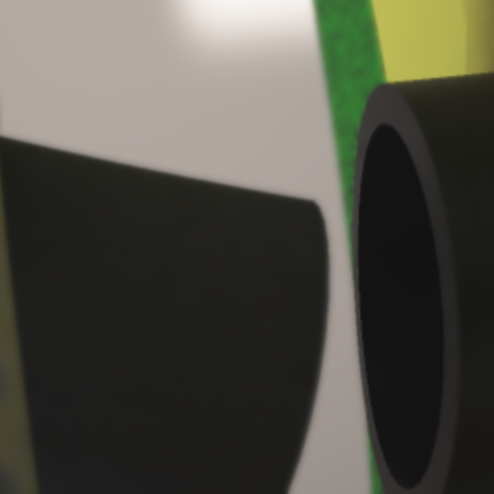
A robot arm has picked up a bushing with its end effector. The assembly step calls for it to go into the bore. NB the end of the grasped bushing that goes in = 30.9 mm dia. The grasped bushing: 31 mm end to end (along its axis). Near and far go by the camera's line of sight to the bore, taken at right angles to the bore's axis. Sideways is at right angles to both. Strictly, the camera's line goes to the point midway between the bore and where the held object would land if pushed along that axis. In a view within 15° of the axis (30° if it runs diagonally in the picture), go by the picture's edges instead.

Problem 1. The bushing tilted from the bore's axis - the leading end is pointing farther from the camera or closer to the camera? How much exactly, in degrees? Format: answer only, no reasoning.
farther, 8°
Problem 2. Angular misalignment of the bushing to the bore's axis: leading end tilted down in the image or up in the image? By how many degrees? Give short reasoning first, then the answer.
Leading end at x=270, y=379
20 mm back along its center line: x=31, y=331
If it were straight, that would be at x=30, y=384
The difference has a component of 53.4 px up in the image
At about 11.6 px/mm, that's 53.4 / 11.6 = 4.6 mm
Its tail end leans asin(4.6 / 20) = 13° that way, so its leading end points down in the image
Answer: down, 13°
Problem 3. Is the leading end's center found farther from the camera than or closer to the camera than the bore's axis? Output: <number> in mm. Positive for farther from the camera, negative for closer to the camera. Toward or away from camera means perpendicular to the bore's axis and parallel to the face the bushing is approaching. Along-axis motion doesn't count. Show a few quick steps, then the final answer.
Leading end at x=270, y=379, bore at x=391, y=307
Gap along the axis ≈ 10.7 mm
Pushed straight in, it lands at x=397, y=366
Its miss has a component of 1.7 px closer to the camera
Scale that way ≈ 2.53 px/mm
Offset = 1.7 / 2.53 = 0.7 mm
Answer: -0.7
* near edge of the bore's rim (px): x=441, y=291
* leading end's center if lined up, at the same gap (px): x=267, y=319
